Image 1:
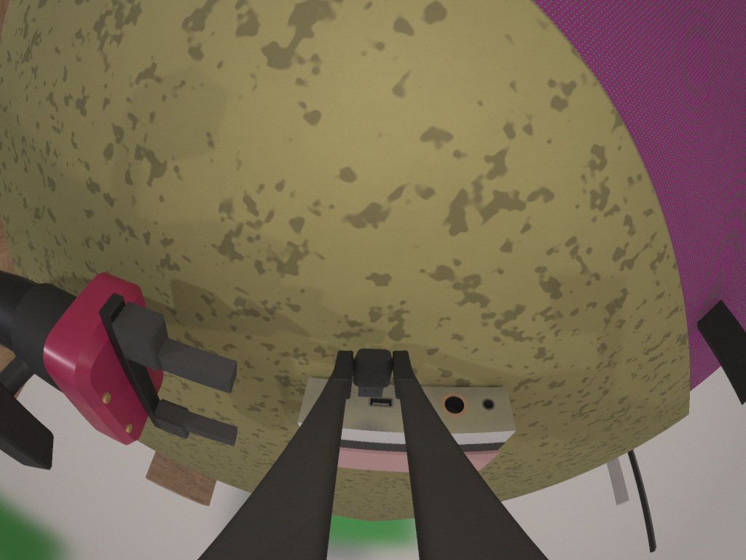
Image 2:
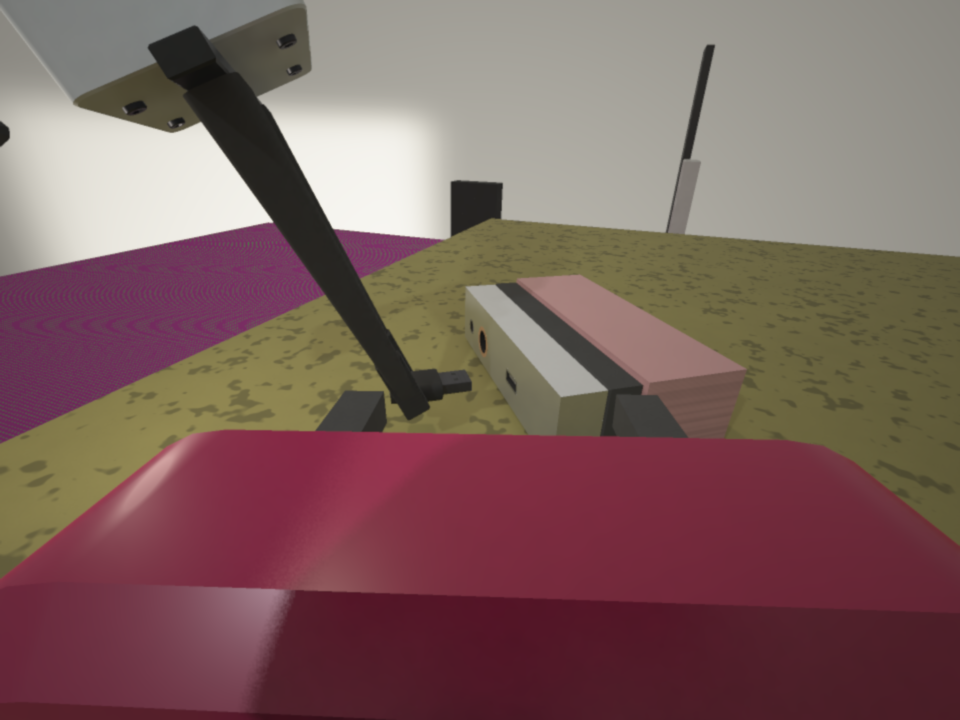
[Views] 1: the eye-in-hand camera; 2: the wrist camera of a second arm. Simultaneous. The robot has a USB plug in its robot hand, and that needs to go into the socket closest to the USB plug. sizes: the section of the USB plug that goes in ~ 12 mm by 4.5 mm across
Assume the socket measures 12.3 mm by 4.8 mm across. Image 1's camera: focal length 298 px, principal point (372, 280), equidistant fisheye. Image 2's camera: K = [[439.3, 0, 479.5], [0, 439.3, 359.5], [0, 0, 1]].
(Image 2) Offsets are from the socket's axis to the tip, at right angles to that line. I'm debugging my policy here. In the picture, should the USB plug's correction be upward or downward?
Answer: Downward

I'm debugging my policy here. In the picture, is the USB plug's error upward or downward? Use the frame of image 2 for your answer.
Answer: Upward

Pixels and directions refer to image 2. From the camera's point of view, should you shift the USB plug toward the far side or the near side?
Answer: The far side

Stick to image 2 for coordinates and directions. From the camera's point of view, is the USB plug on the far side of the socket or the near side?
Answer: The near side
